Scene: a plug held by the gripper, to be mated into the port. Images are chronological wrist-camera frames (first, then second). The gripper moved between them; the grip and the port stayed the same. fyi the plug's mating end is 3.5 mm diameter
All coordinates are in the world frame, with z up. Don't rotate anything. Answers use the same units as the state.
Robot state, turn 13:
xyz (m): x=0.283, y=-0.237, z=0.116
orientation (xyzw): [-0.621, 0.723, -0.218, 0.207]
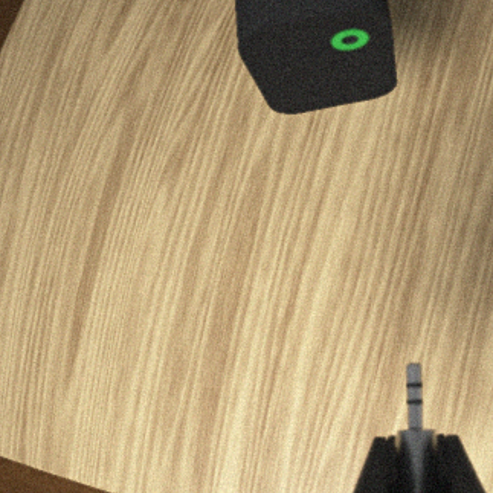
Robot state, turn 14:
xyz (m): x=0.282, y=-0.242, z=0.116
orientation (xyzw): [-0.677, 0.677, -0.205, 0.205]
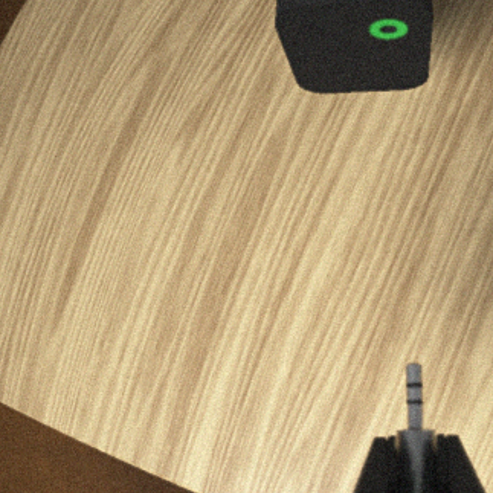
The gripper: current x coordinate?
0.282
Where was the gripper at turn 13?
x=0.283, y=-0.237, z=0.116
